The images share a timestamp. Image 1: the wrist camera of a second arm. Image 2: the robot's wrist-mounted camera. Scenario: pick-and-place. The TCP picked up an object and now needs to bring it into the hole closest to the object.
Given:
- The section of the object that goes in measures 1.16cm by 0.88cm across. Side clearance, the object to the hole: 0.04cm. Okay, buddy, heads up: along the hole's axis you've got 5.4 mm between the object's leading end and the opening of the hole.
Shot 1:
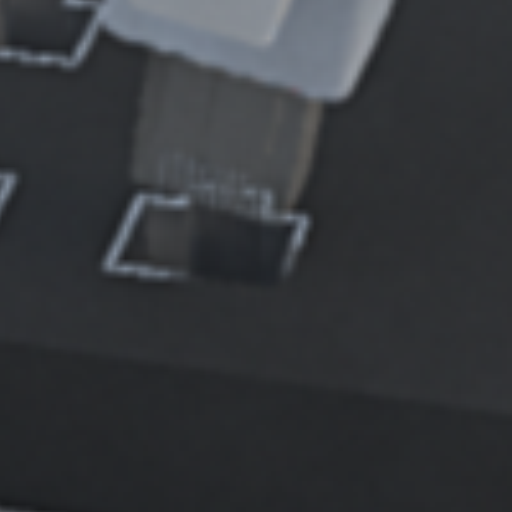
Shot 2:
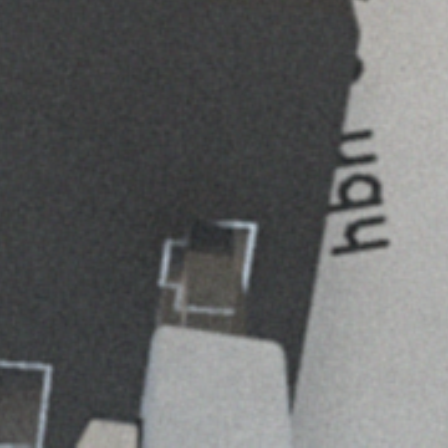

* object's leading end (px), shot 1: (219, 179)
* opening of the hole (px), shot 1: (207, 243)
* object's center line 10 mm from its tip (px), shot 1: (238, 74)
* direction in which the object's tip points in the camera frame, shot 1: [-0.23, 0.77, 0.60]
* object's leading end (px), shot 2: (206, 301)
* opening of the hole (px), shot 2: (214, 266)
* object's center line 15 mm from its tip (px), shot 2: (207, 414)
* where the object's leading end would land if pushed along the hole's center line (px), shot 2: (205, 260)
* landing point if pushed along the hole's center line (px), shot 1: (224, 233)

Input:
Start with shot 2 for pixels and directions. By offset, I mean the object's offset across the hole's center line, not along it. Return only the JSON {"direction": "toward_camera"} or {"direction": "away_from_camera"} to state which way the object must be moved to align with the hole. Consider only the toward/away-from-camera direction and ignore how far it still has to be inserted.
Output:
{"direction": "away_from_camera"}

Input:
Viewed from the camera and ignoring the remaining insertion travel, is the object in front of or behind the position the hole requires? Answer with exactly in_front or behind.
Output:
in_front

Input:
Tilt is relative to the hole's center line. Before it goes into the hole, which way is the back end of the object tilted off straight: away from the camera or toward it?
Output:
The back end is tilted 12° toward the camera.

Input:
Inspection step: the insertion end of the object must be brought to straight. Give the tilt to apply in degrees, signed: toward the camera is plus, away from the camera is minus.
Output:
12°

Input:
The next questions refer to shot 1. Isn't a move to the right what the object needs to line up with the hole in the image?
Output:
No

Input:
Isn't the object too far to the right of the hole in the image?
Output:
Yes
